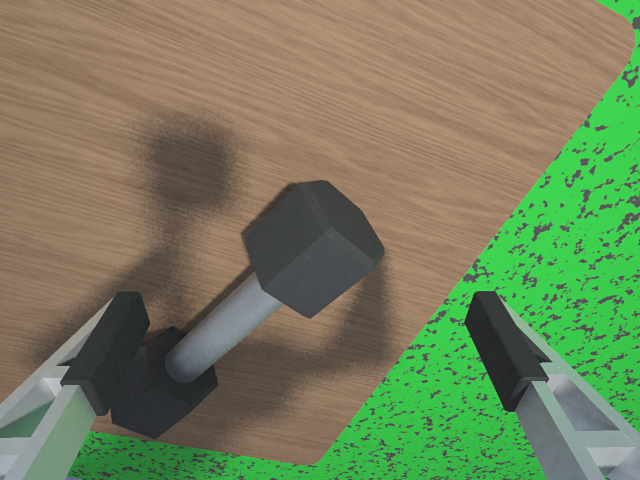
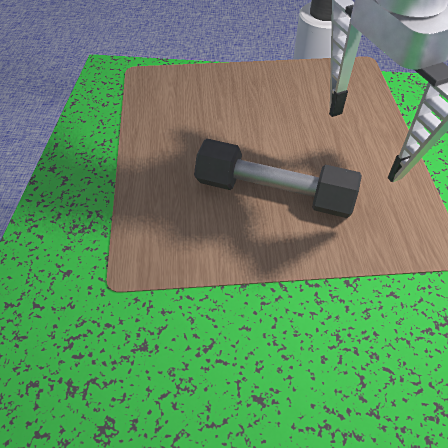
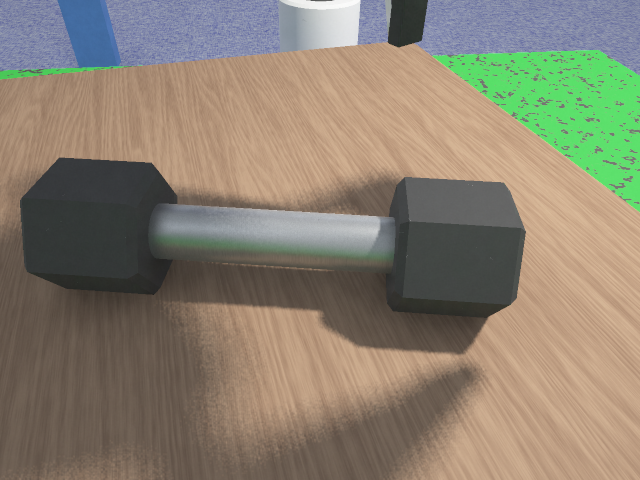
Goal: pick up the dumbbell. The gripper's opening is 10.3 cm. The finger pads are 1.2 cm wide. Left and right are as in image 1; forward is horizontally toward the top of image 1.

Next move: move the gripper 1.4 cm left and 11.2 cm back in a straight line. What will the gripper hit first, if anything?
Nothing
